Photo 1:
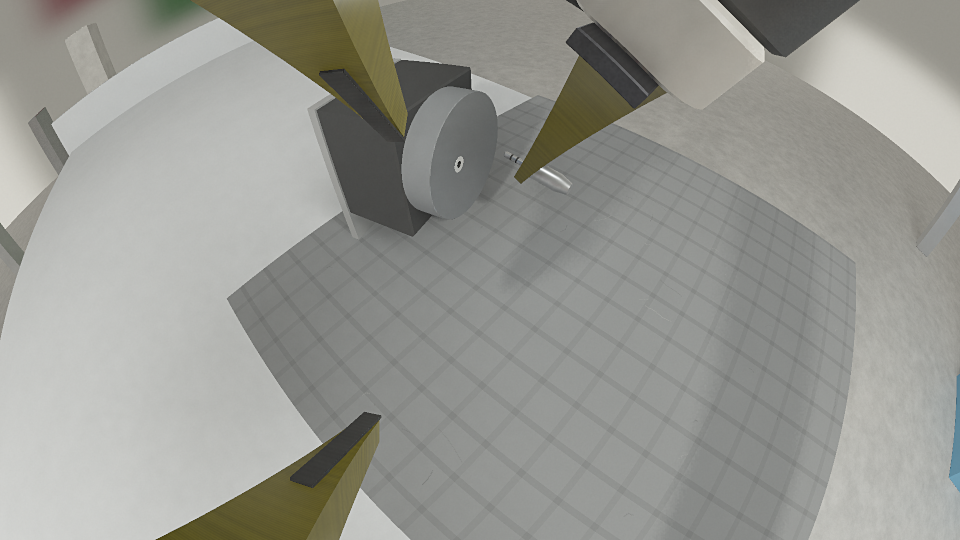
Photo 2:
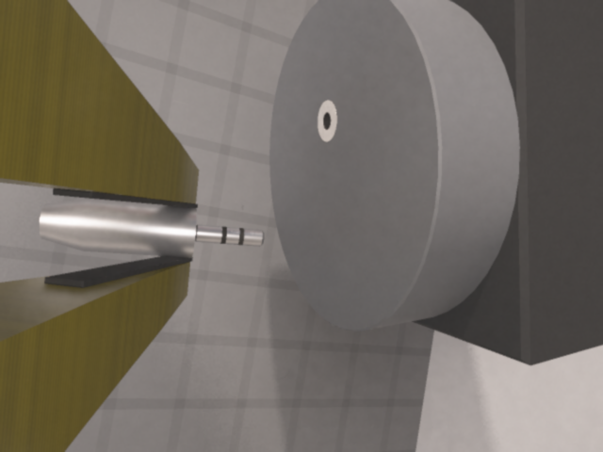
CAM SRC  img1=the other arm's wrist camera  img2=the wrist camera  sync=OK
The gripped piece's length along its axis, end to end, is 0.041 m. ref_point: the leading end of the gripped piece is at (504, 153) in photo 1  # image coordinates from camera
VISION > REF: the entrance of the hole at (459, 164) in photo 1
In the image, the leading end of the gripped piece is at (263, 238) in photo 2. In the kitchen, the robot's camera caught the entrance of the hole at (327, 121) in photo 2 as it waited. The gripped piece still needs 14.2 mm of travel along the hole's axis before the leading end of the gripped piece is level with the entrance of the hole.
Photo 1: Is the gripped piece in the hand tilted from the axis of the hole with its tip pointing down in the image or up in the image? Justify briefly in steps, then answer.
Tip at (504, 153)
30 mm back along its center line: (552, 179)
If it were straight, that would be at (557, 168)
The difference has a component of 11.8 px down in the image
At about 1.91 px/mm, that's 11.8 / 1.91 = 6.2 mm
Its tail end leans asin(6.2 / 30) = 12° that way, so its tip points up in the image
So: up

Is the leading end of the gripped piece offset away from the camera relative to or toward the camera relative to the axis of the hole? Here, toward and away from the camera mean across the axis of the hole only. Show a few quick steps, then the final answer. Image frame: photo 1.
Photo 1: tip at (504, 153), hole at (459, 164)
Photo 2: tip at (263, 238), hole at (327, 121)
Let g be the gap along the axis, d the offset away from photo 1's camera, and s the offset downward in photo 1
s ≈ -11.8 mm
In photo 1 it looks 22.2 mm out along the axis: 0.89 g + 0.46 d + 0.02 s = 22.2
In photo 2 it looks 24.2 mm across the axis (down is positive): 0.88 d - 0.47 s = 24.2
Solving: g = 14.3 mm, d = 21.2 mm
So: away
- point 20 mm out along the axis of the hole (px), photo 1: (494, 174)
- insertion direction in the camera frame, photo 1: [-0.88, -0.35, 0.32]
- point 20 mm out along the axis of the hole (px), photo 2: (235, 118)
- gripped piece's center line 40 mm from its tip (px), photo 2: (47, 221)
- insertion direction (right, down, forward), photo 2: [0.90, -0.06, 0.42]
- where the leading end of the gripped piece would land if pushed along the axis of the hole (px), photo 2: (323, 233)
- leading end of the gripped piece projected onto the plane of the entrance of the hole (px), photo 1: (481, 147)

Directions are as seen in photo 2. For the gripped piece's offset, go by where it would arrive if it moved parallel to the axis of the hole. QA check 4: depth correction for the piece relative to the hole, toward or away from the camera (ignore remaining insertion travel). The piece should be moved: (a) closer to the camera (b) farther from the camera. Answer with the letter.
a

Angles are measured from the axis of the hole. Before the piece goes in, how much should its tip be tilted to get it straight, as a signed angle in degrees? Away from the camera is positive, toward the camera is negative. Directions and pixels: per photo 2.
+9°

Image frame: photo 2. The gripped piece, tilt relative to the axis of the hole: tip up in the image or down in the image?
down

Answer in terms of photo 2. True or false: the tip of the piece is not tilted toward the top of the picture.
True
